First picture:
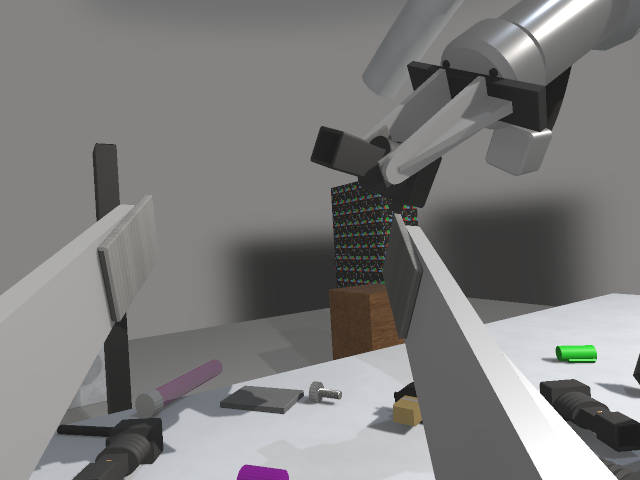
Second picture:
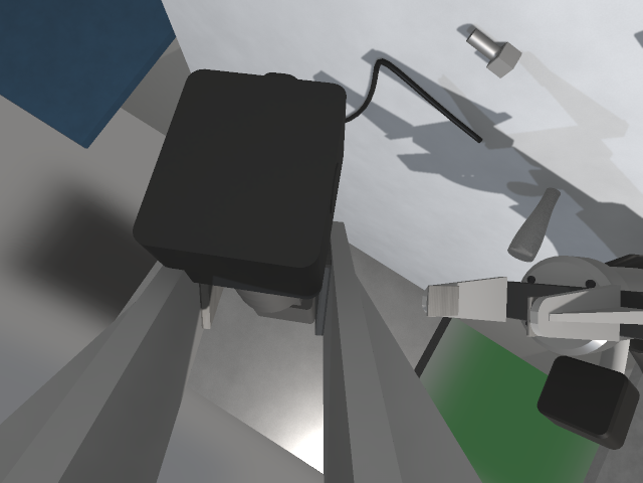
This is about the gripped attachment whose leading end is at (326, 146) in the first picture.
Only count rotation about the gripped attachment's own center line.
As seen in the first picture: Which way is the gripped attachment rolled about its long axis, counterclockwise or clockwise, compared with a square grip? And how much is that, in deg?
6° counterclockwise
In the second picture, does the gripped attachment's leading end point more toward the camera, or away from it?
Away
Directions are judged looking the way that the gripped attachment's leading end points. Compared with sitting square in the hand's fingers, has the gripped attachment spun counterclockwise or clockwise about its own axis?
Clockwise
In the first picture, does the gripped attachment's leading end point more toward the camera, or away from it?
Toward
